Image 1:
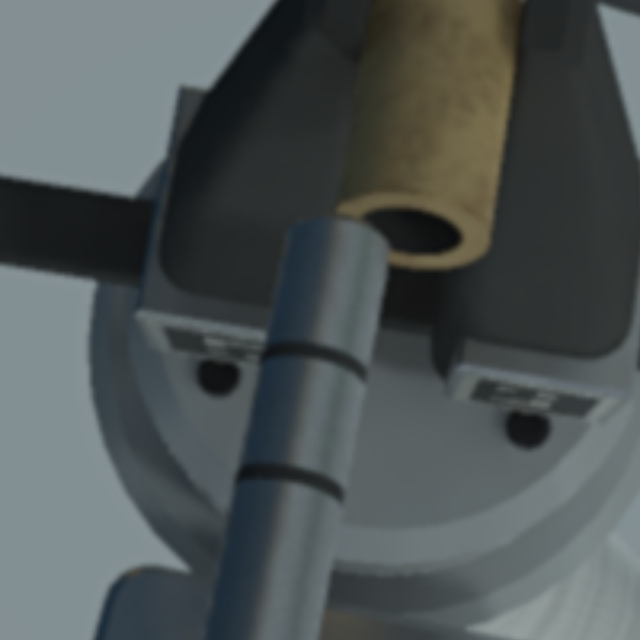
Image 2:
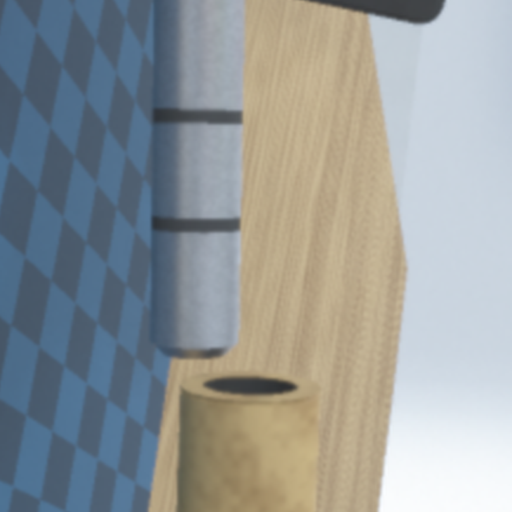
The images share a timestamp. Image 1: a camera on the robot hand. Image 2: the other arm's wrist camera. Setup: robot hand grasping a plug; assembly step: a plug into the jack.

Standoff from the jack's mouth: 2 mm
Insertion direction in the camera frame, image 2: [-0.04, 1.00, 0.09]
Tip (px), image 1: (341, 229)
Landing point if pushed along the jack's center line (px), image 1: (345, 204)
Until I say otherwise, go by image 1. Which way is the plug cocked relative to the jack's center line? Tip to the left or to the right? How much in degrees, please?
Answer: Right, 1°
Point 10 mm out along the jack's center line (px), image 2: (255, 244)
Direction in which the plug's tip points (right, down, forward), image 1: [0.19, -0.91, 0.36]
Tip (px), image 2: (194, 353)
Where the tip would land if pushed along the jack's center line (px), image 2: (193, 377)
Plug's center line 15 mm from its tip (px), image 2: (197, 145)
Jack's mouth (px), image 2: (250, 386)
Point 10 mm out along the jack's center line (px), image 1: (386, 378)
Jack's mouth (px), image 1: (410, 231)
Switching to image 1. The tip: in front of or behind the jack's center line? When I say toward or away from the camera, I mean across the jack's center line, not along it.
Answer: In front
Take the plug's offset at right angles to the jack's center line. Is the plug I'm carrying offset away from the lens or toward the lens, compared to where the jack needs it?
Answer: It's offset toward the lens.
